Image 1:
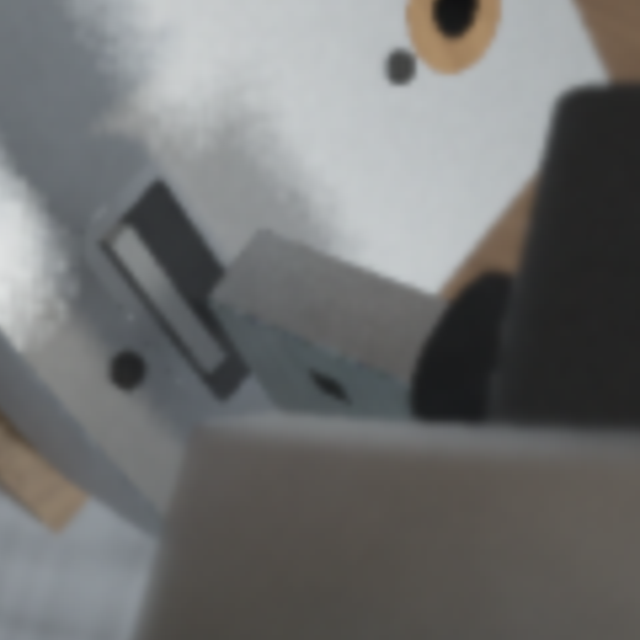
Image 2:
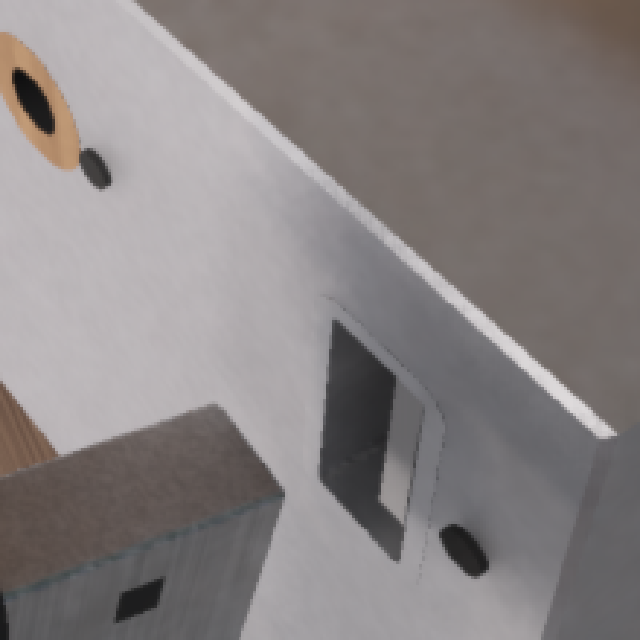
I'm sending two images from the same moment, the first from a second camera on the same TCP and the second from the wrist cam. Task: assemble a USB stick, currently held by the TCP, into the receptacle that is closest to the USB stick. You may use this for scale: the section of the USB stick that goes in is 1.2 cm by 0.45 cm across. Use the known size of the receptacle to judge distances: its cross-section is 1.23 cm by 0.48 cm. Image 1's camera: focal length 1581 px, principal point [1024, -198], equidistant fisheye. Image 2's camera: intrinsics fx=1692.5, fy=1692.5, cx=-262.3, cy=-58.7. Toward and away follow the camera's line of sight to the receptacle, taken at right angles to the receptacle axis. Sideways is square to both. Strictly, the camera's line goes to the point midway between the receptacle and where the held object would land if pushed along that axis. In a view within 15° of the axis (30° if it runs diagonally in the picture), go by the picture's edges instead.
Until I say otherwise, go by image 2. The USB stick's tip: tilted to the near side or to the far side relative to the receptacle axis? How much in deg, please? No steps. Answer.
far side, 9 degrees
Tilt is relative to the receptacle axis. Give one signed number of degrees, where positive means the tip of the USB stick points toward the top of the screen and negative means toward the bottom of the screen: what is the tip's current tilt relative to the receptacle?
-10
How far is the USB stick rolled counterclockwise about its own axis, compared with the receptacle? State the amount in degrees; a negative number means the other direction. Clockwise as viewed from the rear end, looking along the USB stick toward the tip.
+1
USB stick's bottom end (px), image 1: [276, 338]
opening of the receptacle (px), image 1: [190, 295]
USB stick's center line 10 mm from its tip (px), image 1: [453, 411]
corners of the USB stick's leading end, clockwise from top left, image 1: [258, 222], [341, 373], [295, 443], [202, 297]
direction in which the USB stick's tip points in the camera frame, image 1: [-0.96, -0.17, 0.23]
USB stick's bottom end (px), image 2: [226, 540]
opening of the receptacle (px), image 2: [368, 444]
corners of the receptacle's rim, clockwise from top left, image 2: [333, 313], [426, 404], [400, 566], [318, 478]
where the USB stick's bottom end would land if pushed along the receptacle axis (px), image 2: [370, 447]
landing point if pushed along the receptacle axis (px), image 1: [189, 296]
